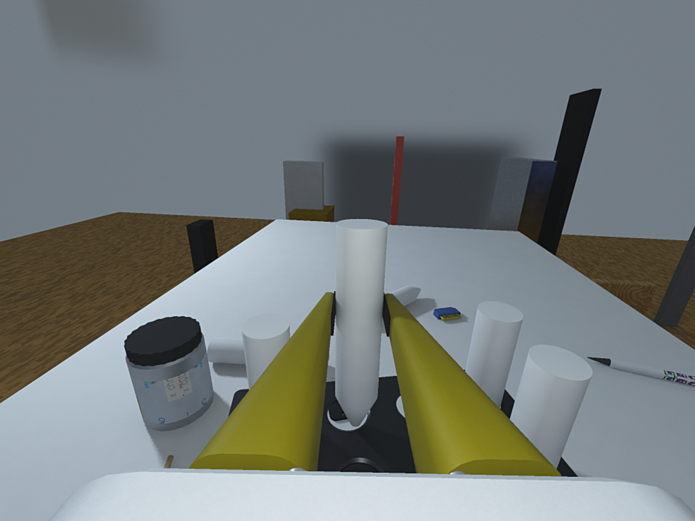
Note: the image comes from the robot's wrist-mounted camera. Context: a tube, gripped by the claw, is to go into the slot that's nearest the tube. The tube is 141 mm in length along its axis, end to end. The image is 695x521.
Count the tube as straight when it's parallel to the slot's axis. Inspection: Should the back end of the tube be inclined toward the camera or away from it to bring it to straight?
The back end should be inclined 3° toward the camera.
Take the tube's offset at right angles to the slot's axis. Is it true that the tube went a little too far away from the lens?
No
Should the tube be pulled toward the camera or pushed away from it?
pushed
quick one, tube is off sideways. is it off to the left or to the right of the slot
to the right
